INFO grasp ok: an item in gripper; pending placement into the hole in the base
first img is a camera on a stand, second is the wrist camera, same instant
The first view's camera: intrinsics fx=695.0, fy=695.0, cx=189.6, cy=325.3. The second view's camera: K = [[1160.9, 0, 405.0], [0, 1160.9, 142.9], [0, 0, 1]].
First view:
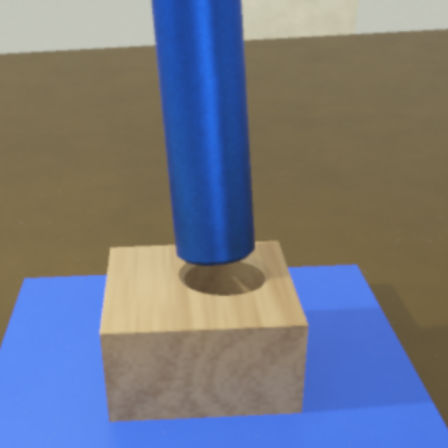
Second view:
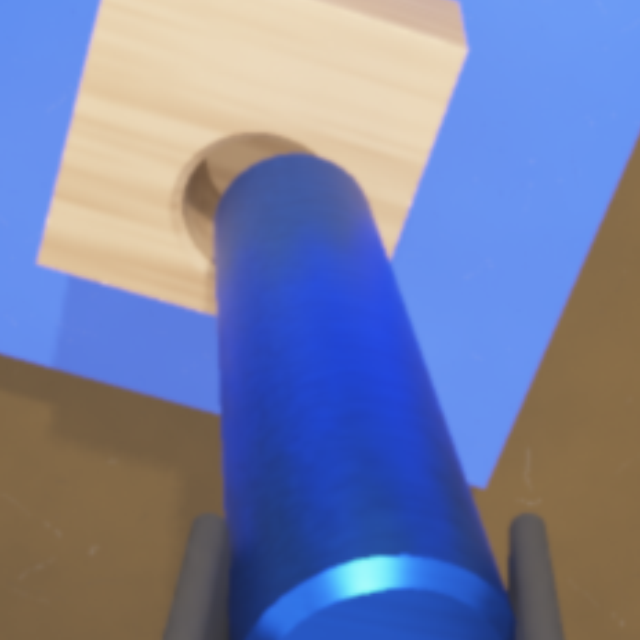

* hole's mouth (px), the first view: (224, 273)
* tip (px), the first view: (216, 255)
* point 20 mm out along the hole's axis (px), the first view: (224, 223)
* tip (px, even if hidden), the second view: (292, 222)
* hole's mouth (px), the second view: (258, 215)
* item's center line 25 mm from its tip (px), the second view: (304, 283)
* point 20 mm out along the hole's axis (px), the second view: (245, 262)
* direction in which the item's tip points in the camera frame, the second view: [-0.17, -0.35, 0.92]
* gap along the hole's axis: 4 mm
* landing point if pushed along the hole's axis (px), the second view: (294, 213)
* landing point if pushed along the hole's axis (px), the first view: (216, 265)
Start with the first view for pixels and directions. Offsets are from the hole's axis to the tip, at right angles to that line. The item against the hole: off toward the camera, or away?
away
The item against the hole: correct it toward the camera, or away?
toward the camera
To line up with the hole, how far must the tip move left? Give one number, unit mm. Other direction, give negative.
-3
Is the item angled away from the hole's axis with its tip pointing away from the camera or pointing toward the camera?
toward
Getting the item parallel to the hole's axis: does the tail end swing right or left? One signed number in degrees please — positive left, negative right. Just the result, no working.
-4.0
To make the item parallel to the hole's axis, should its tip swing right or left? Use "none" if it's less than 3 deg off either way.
left
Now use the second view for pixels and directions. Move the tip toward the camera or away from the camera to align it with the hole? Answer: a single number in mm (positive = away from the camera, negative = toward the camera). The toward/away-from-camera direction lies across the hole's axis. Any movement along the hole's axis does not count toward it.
+2
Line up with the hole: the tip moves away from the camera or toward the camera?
away
